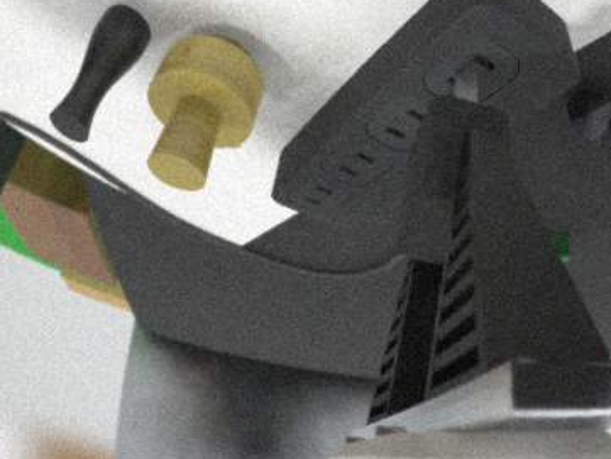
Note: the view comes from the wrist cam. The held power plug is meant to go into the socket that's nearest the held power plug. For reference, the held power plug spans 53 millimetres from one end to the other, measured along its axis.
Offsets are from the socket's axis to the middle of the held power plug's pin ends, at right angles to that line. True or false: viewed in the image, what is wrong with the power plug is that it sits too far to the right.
False
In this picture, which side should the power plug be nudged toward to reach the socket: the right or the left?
It should be nudged toward the right.
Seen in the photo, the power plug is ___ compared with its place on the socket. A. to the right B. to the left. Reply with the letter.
B
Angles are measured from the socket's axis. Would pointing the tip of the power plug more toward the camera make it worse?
No
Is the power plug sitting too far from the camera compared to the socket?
No
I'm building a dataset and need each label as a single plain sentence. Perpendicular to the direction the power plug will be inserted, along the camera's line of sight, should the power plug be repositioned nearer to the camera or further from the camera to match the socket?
It should be repositioned further from the camera.
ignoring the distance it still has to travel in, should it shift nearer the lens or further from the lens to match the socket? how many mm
further from the lens, 2.2 mm
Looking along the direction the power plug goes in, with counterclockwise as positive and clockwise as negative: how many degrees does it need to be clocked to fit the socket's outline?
-21°
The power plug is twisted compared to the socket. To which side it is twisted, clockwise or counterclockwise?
Counterclockwise
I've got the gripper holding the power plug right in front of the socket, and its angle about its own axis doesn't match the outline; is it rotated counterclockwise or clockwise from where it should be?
It's rotated 21° counterclockwise from where it should be.
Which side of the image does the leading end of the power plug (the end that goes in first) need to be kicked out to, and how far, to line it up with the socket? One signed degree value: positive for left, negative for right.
3°
